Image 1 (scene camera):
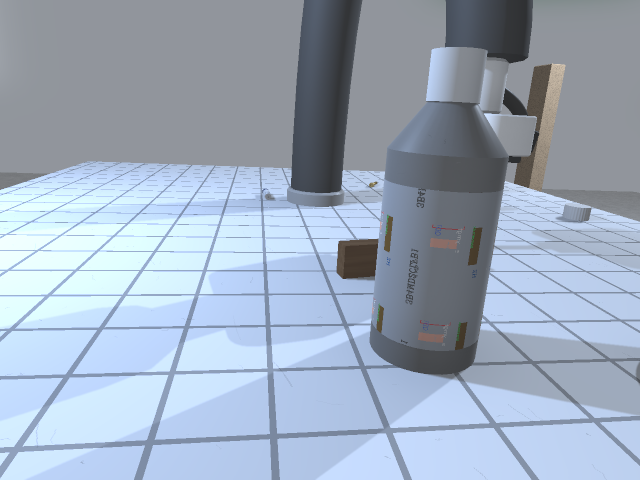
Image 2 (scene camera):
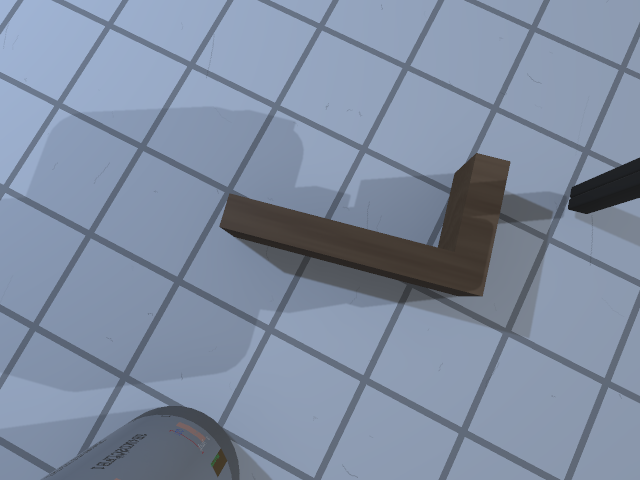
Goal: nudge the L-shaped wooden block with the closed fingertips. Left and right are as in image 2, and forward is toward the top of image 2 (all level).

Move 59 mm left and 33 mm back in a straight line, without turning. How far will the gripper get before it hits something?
About 58 mm
